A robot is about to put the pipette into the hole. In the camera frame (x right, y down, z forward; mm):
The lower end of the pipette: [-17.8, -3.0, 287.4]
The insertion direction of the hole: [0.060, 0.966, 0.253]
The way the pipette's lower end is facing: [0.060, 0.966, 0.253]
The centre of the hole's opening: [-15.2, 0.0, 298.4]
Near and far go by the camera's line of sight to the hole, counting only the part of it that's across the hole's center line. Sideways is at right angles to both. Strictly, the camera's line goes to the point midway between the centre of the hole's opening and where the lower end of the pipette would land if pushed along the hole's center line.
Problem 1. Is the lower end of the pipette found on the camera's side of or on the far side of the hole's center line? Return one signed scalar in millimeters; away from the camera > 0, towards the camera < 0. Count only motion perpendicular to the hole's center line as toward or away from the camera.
-9.7
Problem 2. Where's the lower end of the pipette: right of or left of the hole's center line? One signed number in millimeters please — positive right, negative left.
-3.0
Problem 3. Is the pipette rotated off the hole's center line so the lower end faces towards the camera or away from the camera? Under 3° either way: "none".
none
